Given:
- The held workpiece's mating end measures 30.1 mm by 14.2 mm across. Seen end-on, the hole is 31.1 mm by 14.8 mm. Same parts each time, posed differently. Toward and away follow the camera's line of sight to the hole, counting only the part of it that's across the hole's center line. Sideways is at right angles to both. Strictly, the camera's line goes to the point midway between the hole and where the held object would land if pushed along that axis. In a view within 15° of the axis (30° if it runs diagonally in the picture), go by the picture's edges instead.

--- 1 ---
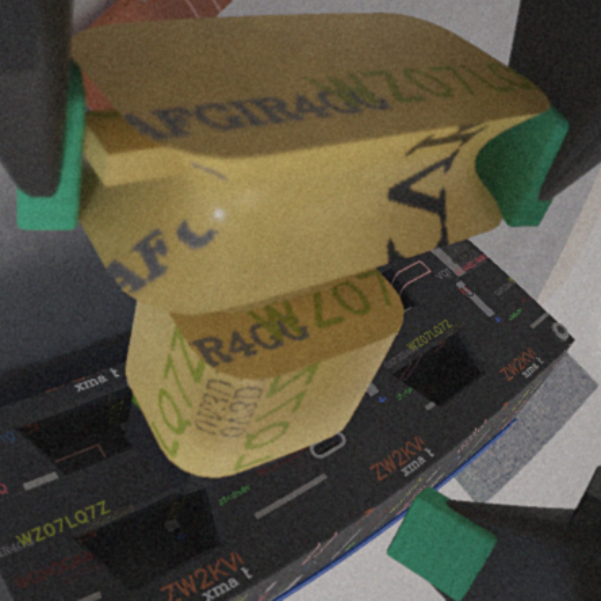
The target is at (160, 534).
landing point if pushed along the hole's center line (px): (186, 511)

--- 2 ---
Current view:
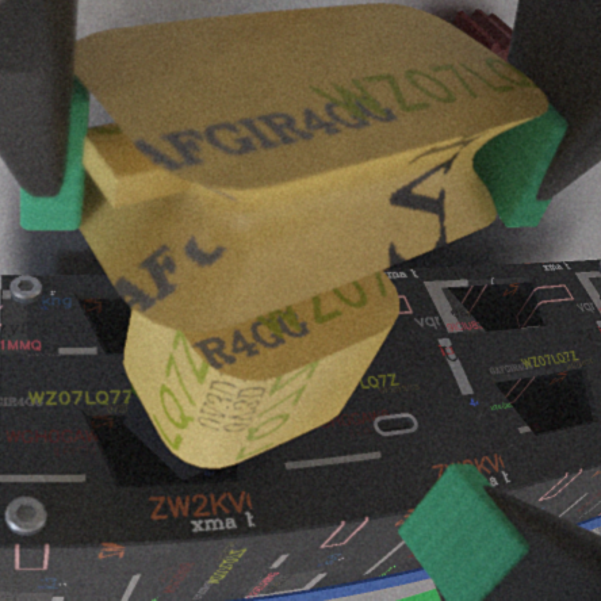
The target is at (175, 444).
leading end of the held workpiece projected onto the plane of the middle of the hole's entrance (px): (209, 439)

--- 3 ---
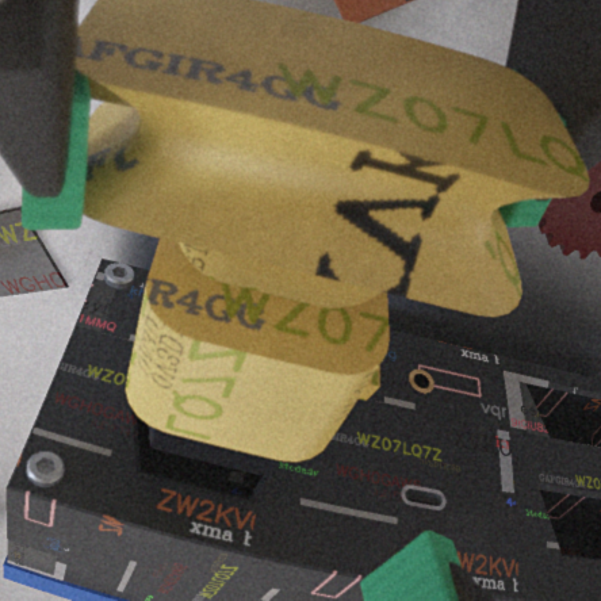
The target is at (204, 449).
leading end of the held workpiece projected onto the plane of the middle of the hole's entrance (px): (204, 450)

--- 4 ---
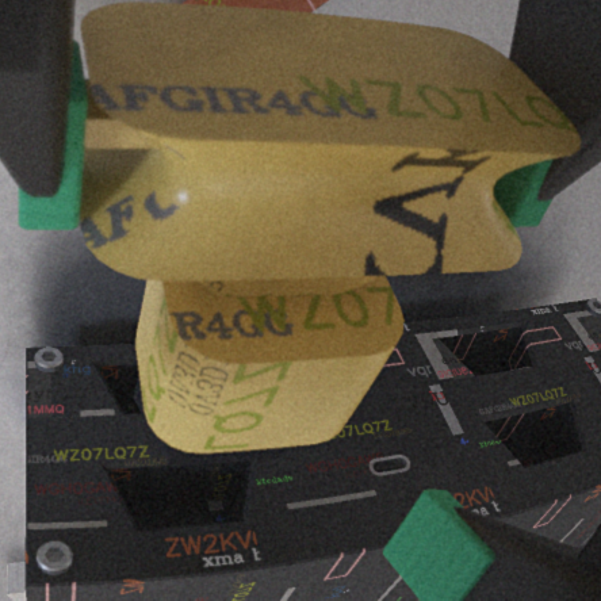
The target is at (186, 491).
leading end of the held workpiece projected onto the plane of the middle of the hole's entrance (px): (200, 489)

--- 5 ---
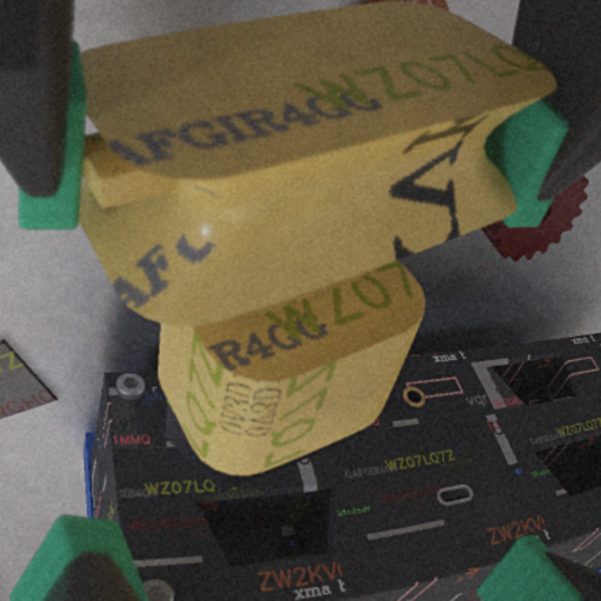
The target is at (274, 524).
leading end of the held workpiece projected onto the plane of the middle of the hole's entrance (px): (223, 508)

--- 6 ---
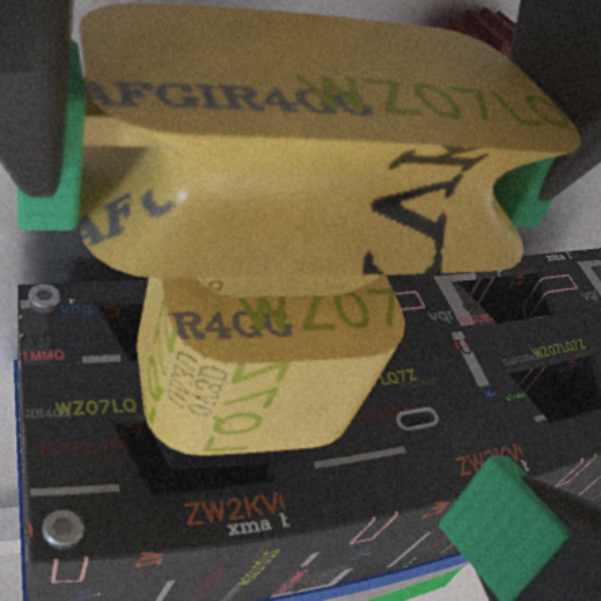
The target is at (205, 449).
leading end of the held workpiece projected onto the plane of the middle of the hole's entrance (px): (216, 441)

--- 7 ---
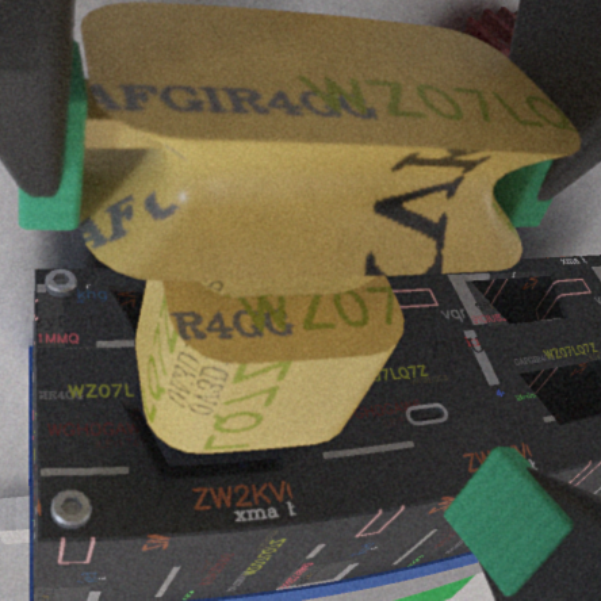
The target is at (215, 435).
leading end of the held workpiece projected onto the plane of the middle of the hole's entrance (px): (215, 435)

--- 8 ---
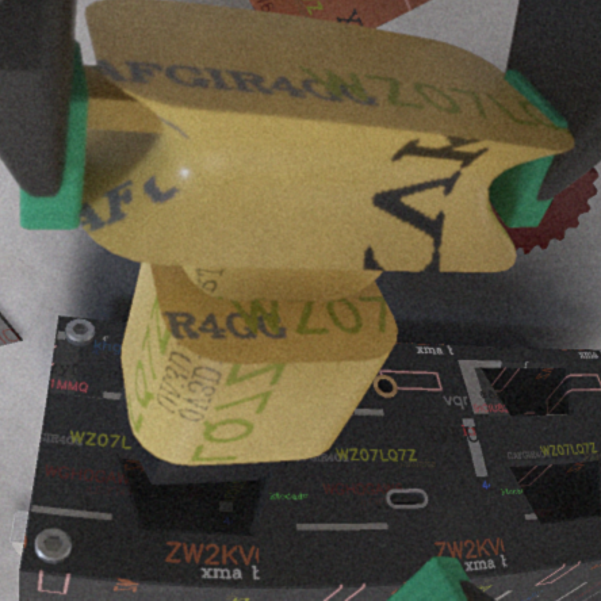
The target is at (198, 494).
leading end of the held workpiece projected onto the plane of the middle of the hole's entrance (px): (182, 491)
